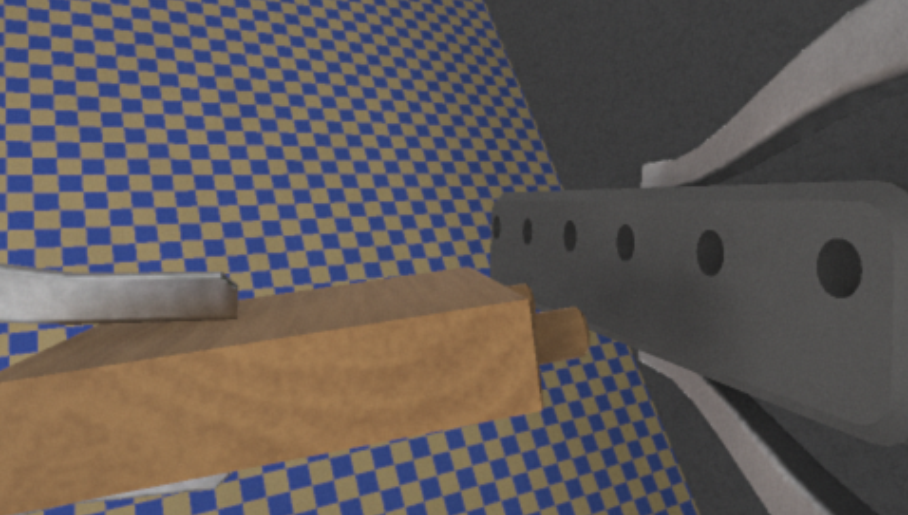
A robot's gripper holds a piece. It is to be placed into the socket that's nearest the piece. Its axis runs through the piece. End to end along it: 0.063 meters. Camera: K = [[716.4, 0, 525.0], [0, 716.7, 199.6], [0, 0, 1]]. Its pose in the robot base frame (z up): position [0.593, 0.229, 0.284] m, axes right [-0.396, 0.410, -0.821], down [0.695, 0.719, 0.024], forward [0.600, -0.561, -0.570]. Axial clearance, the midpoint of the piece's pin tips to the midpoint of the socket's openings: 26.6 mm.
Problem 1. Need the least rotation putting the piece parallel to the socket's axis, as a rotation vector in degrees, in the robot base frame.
[1, -10, -2]
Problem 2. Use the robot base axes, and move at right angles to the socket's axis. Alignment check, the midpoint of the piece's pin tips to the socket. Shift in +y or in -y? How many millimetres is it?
+y, 1.9 mm
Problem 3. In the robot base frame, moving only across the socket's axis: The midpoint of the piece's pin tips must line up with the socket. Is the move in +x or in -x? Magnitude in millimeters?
-x, 14.4 mm
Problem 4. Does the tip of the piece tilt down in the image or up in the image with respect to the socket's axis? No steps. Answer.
up
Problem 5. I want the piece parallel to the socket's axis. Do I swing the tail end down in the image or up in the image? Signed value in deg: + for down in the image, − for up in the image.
-7
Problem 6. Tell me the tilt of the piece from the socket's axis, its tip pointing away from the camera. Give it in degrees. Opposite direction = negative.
-8
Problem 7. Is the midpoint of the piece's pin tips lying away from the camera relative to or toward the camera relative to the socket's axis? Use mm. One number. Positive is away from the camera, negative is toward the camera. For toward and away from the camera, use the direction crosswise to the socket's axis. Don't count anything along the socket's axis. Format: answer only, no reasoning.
+13.0
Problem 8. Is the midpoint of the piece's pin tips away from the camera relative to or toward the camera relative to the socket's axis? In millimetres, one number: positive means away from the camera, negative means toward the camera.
+13.0
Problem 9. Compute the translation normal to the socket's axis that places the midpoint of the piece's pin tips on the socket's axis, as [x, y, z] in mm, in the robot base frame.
[-14.4, 1.9, 2.7]
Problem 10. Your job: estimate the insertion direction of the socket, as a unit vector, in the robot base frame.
[-0.15, 0.21, -0.97]
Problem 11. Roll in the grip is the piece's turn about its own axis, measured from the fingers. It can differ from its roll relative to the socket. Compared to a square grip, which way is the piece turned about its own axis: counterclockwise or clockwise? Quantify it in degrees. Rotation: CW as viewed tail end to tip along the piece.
0°
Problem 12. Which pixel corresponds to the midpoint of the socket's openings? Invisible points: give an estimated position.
x=766, y=259
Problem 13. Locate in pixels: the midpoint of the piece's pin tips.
x=553, y=314
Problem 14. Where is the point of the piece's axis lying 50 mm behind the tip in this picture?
x=172, y=377
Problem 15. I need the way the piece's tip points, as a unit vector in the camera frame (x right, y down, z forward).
[0.97, -0.12, 0.23]
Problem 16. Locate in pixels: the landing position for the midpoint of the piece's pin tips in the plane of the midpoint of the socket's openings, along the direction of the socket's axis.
x=713, y=309
